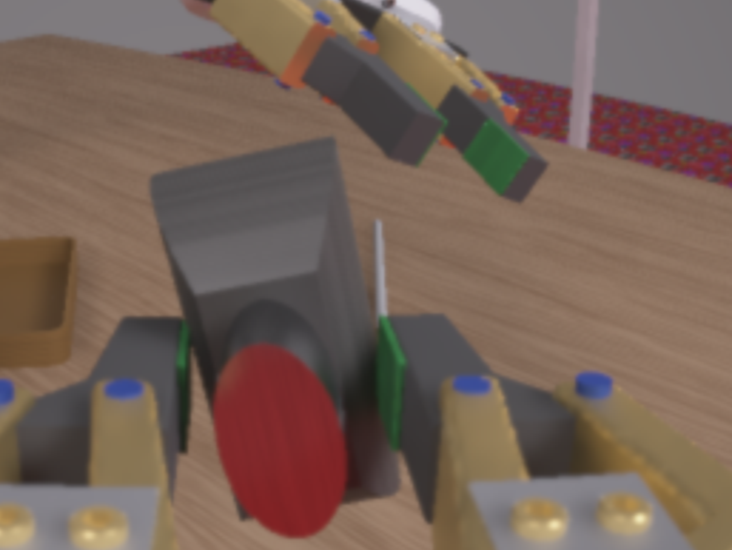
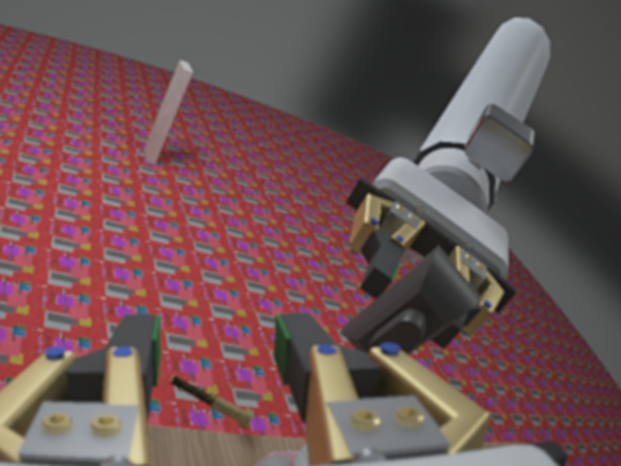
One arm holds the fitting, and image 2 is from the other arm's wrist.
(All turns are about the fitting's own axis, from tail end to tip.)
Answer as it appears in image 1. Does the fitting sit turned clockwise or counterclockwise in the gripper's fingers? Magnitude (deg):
counterclockwise, 13°
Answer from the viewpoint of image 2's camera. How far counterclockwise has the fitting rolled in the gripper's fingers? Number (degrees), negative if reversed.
-13
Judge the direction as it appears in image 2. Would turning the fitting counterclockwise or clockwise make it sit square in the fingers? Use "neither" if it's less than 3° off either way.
counterclockwise
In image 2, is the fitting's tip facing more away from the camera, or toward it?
toward
